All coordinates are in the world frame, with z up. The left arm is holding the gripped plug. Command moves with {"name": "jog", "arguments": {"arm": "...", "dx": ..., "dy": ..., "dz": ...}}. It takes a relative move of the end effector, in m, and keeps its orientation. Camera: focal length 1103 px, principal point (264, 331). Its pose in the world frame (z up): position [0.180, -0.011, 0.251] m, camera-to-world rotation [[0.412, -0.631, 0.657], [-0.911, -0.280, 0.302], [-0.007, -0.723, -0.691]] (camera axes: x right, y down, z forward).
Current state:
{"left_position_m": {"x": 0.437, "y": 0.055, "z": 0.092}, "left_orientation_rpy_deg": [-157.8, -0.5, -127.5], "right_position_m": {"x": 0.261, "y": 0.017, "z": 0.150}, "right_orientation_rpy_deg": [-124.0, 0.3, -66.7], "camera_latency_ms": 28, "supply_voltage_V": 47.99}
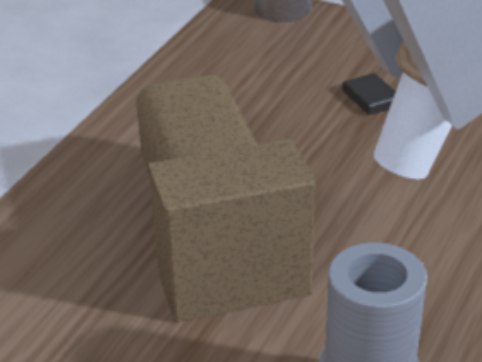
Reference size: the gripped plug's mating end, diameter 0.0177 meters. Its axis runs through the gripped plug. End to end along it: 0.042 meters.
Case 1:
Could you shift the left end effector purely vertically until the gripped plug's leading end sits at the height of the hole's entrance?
{"name": "jog", "arguments": {"arm": "left", "dx": 0.000, "dy": 0.000, "dz": -0.044}}
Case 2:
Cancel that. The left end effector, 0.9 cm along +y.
{"name": "jog", "arguments": {"arm": "left", "dx": 0.000, "dy": 0.009, "dz": 0.000}}
